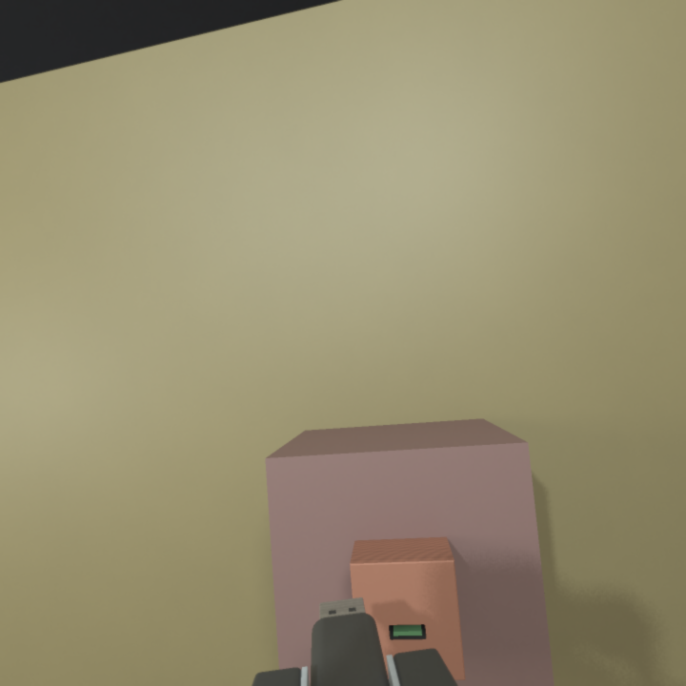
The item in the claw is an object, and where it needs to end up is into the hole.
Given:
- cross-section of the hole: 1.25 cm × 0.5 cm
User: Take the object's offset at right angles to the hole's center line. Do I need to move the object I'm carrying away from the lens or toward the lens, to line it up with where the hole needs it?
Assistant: I need to move it away from the lens.

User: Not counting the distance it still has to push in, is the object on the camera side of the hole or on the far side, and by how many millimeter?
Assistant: On the camera side, 22.4 mm.

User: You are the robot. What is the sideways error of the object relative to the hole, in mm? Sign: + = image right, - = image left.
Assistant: -20.2 mm

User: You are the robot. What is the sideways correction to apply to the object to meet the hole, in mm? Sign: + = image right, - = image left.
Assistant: +20.2 mm

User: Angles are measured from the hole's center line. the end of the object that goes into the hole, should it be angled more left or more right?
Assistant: right

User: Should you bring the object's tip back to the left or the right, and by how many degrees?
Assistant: The right, 9°
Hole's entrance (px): [407, 632]
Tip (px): [342, 607]
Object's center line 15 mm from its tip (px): [345, 641]
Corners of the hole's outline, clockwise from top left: [388, 624], [425, 624], [426, 639], [389, 640]
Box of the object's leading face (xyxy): [319, 596, 364, 619]
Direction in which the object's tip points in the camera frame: [-0.05, 0.05, 1.00]
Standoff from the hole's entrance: 31.9 mm
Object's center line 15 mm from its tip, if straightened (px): [335, 641]
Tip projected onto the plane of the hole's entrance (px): [352, 558]
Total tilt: 9°
